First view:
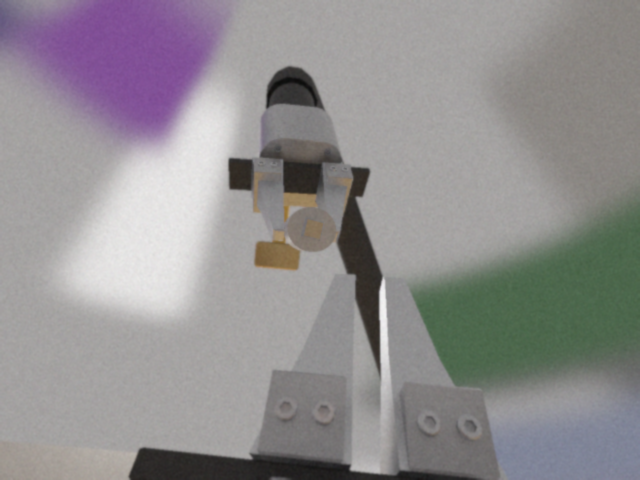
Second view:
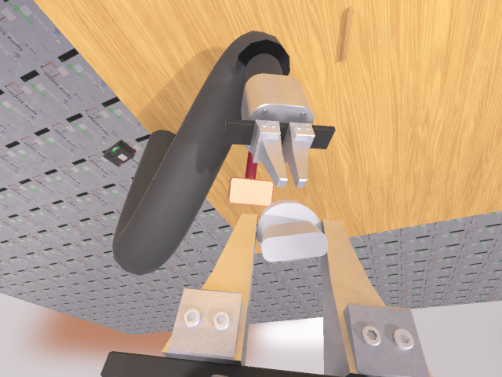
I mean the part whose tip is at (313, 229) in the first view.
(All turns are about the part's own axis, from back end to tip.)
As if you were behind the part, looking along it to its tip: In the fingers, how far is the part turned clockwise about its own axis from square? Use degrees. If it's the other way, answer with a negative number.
-12
